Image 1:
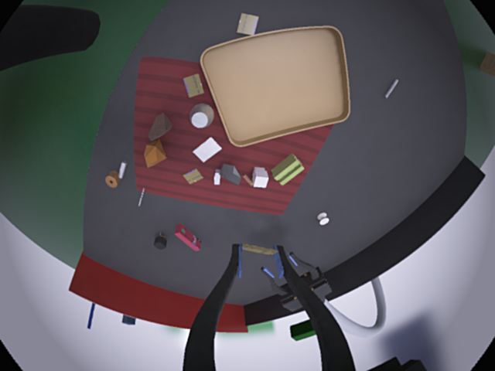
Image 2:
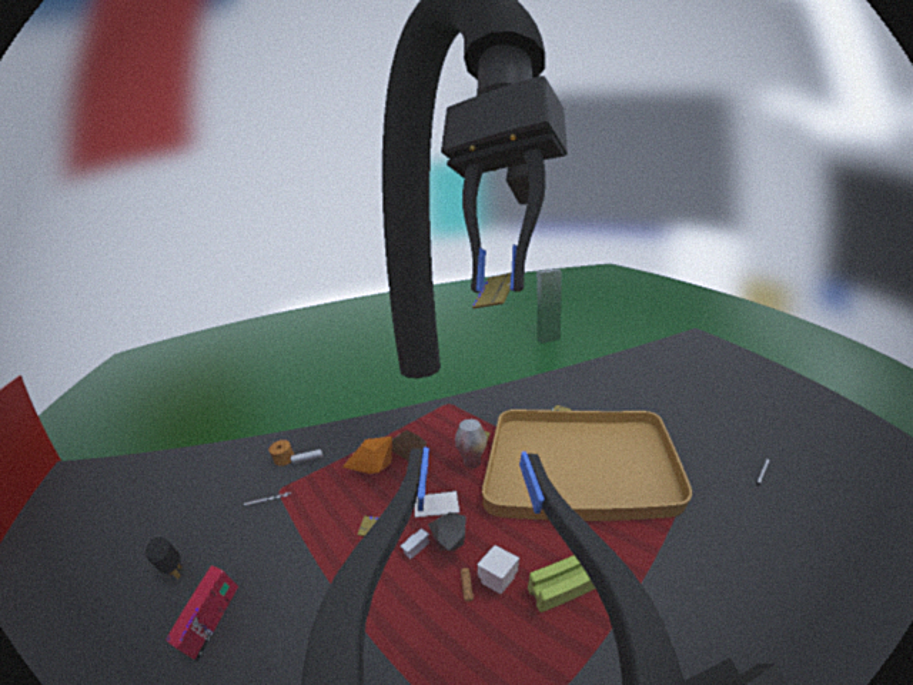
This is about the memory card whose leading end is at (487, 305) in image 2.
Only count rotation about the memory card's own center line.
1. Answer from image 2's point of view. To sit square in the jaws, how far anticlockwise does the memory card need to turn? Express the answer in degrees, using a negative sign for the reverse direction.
-9

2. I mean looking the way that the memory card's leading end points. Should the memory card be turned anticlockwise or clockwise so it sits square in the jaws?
Anticlockwise

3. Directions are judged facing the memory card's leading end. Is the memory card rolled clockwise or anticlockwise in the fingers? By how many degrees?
Anticlockwise, 9°
